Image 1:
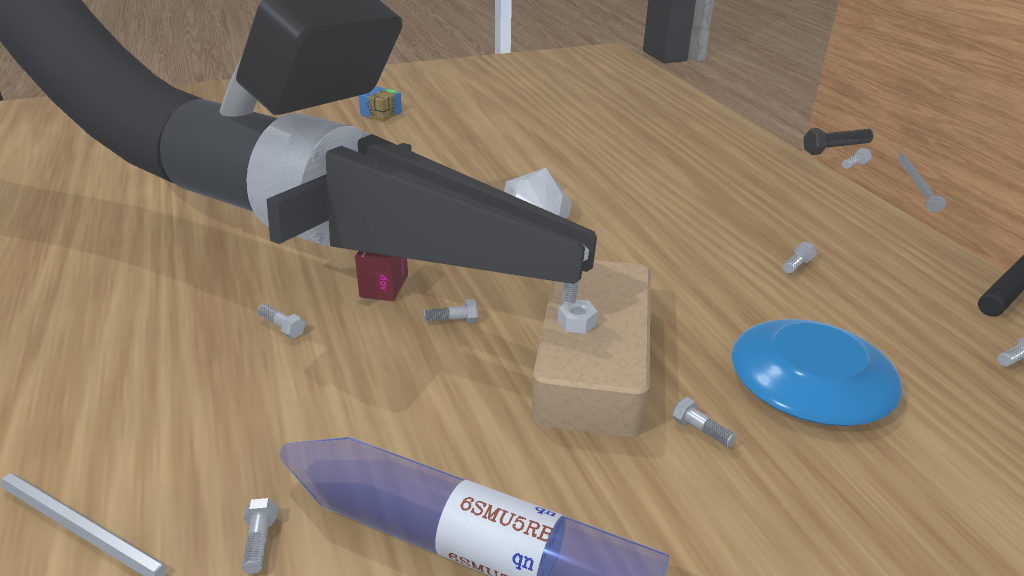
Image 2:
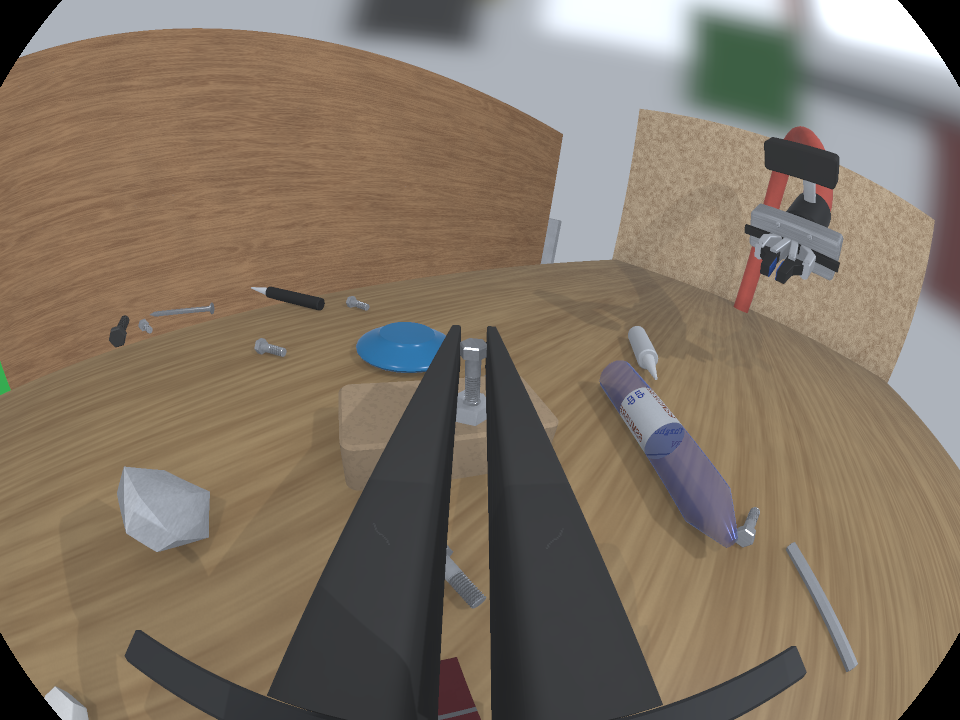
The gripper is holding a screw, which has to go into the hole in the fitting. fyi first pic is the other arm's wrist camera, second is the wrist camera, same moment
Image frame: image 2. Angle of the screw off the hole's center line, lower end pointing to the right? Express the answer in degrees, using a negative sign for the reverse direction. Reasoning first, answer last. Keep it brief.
Lower end at [472, 400]
20 mm back along its center line: [473, 353]
If it were straight, that would be at [479, 353]
The difference has a component of 5.6 px to the left
At about 2.81 px/mm, that's 5.6 / 2.81 = 2.0 mm
Its back end leans asin(2.0 / 20) = 6° that way, so its lower end points to the right
Answer: 6
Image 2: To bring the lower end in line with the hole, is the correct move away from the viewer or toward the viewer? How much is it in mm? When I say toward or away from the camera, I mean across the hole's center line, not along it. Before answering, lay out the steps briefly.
Image 2: lower end at [472, 400], hole at [471, 400]
Image 1: lower end at [569, 300], hole at [578, 309]
Let g be the gap along the axis, d the offset away from image 2's camera, and s the offset to the right in image 2
s ≈ 0.4 mm
In image 2 it looks 0.2 mm out along the axis: 0.83 g + 0.55 d = 0.2
In image 1 it looks -3.9 mm across the axis (right is positive): 0.9 d - 0.44 s = -3.9
Solving: g = 3.0 mm, d = -4.1 mm
Answer: away, 4.1 mm
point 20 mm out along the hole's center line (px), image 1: [581, 267]
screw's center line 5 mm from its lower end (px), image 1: [570, 289]
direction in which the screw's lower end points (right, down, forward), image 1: [-0.07, 0.88, 0.48]
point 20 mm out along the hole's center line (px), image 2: [477, 356]
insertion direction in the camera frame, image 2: [-0.14, 0.88, 0.45]
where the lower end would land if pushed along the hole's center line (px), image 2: [471, 406]
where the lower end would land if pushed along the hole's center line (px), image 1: [568, 306]
